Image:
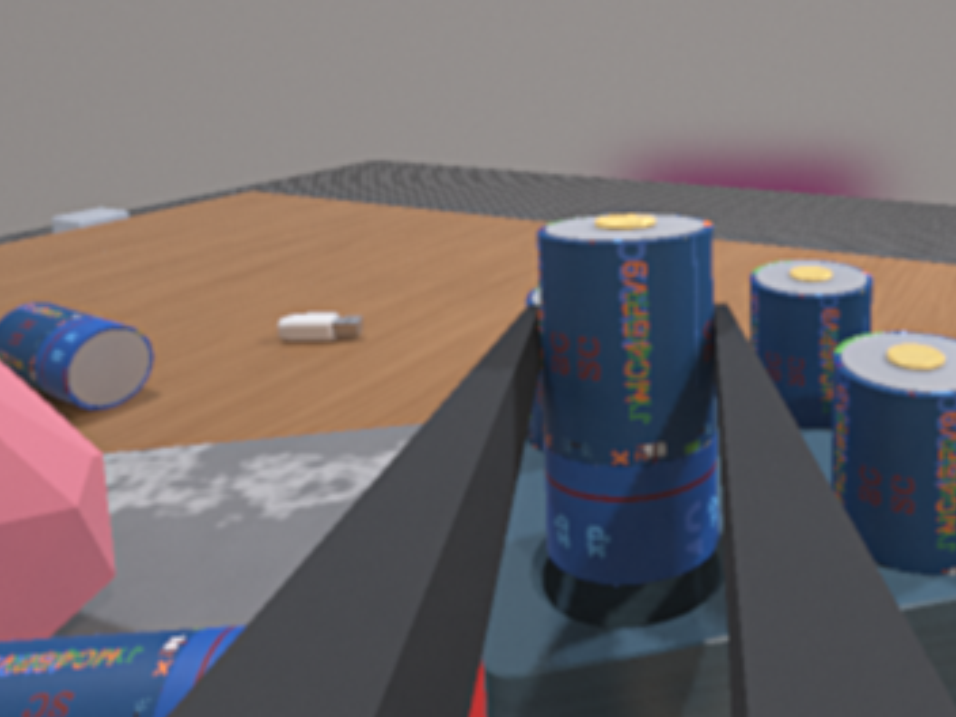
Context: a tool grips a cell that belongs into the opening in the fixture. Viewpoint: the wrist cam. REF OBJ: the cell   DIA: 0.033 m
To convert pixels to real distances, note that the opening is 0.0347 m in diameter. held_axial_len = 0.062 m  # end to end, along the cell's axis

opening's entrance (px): (631, 558)
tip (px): (633, 537)
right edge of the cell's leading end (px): (717, 532)
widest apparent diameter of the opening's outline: 179 px
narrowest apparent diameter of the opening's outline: 111 px
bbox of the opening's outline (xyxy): [541, 508, 719, 620]
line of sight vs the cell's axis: 62.0°
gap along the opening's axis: 4.3 mm
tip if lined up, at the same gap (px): (630, 538)
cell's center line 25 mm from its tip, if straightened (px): (630, 417)
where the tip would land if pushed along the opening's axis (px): (633, 558)
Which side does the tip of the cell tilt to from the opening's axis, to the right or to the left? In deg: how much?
0.3° right
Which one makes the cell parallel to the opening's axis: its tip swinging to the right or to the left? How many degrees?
0.3° left
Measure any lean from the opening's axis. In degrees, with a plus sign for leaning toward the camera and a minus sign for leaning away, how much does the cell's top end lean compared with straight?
-5.2°
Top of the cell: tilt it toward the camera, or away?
Toward
